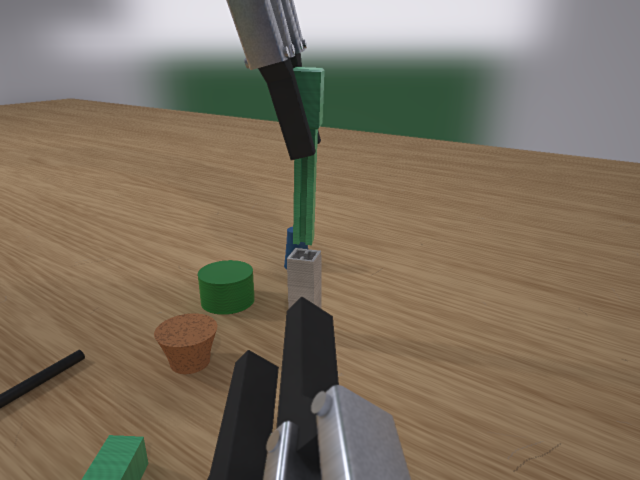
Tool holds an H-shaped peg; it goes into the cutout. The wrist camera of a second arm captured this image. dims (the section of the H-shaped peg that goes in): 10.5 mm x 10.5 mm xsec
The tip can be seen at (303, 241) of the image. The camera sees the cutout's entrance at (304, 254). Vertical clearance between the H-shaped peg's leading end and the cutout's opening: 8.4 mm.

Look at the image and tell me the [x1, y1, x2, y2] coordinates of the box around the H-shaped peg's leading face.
[292, 236, 314, 245]
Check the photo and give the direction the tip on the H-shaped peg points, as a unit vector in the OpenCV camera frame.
[-0.04, 0.92, 0.39]
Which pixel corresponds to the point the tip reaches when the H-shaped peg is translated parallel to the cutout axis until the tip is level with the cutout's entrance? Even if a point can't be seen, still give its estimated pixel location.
(304, 254)
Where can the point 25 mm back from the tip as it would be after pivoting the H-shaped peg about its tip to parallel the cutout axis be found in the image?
(302, 198)
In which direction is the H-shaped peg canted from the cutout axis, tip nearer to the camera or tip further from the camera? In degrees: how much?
1° further
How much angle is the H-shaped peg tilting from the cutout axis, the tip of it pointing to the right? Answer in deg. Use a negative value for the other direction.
-2
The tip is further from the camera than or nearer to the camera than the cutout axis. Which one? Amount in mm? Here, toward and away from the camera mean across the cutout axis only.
0.1 mm nearer
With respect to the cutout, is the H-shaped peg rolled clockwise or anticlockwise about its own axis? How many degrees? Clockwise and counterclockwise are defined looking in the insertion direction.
9° anticlockwise
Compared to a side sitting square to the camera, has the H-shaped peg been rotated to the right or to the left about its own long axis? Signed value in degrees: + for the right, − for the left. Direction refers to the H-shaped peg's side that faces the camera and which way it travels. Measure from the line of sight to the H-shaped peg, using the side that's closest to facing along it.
-8
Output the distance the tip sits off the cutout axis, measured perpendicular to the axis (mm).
0.2
